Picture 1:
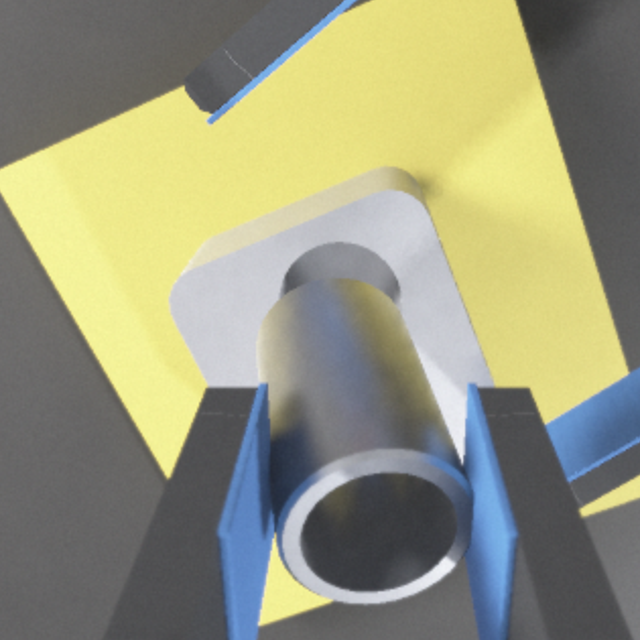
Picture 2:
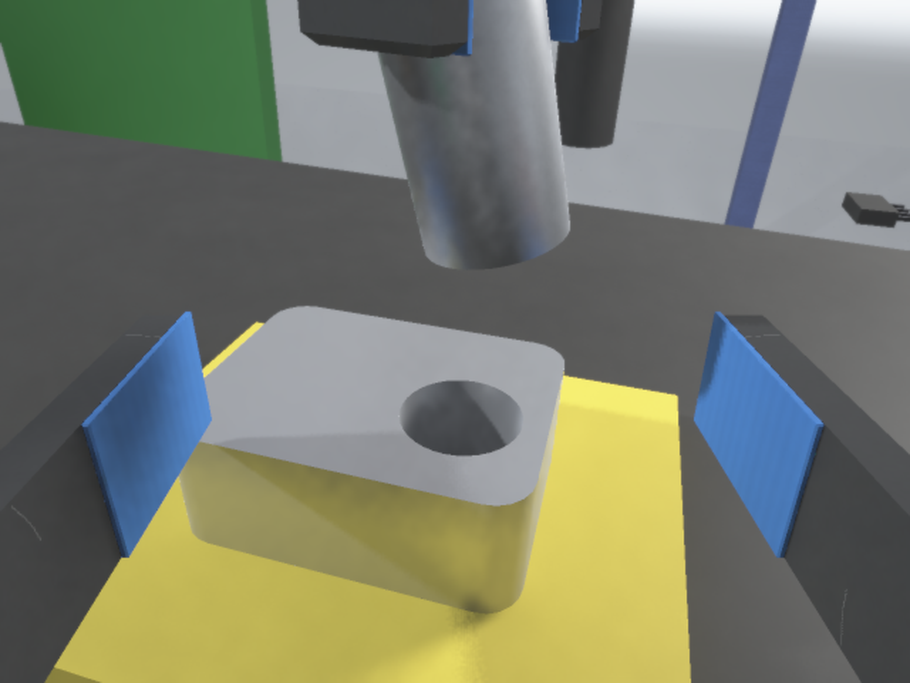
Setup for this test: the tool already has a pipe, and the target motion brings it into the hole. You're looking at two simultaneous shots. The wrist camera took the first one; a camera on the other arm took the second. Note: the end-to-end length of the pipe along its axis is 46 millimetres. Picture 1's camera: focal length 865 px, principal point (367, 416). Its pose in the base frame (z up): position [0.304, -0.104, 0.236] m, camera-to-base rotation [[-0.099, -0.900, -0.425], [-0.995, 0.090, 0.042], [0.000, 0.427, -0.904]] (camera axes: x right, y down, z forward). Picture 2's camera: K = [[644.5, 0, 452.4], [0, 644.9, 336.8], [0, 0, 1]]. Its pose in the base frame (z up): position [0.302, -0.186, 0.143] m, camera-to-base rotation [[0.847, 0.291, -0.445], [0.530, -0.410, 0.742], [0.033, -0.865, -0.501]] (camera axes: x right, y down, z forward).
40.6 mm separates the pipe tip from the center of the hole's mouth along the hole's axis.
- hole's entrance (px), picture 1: (340, 302)
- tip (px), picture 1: (332, 347)
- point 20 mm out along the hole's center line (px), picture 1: (337, 335)
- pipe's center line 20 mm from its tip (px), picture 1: (349, 416)
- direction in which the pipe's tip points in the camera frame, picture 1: [-0.16, -0.56, 0.81]
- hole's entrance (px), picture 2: (461, 415)
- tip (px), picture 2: (496, 235)
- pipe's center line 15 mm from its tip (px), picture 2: (481, 148)
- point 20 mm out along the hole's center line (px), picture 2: (465, 330)
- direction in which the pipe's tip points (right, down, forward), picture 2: [0.19, 0.84, 0.51]
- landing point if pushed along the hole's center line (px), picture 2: (482, 425)
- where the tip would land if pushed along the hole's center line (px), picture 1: (339, 277)

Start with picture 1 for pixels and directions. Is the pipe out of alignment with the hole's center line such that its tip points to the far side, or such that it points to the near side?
near side

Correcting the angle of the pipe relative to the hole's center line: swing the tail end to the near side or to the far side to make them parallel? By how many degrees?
near side, 9 degrees

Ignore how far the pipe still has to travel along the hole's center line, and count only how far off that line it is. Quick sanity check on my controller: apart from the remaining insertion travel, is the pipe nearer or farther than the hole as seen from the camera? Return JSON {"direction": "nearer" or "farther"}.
{"direction": "nearer"}

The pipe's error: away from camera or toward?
Toward the camera.

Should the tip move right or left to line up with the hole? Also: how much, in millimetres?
right, 0.6 mm
